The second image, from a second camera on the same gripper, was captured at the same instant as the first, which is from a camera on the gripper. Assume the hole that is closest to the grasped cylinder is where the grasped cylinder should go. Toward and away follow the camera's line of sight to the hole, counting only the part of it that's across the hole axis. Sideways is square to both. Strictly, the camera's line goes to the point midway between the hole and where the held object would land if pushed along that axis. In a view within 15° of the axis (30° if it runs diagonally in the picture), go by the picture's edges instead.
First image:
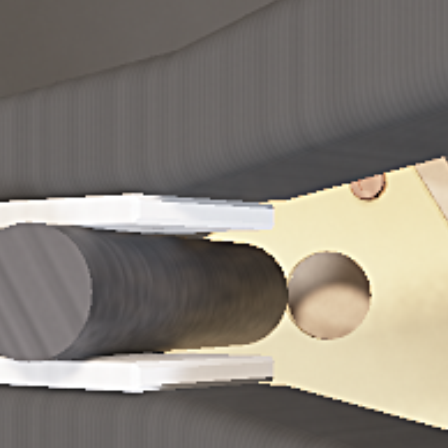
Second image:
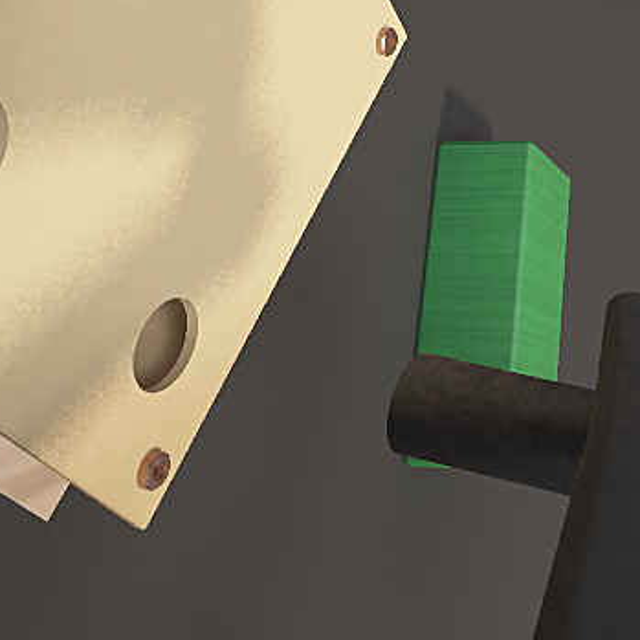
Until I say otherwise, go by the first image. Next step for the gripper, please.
It's lined up and straight, so slide it straight in.
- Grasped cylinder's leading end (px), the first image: (238, 293)
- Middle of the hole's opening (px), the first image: (326, 295)
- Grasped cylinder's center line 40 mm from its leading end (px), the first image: (77, 292)
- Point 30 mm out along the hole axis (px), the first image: (248, 294)
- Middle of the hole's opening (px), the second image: (166, 344)
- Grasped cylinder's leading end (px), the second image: (412, 402)
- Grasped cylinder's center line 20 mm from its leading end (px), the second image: (576, 440)
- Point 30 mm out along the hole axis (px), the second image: (387, 396)
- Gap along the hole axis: 33 mm
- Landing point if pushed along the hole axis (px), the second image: (166, 344)
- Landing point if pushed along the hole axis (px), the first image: (326, 295)
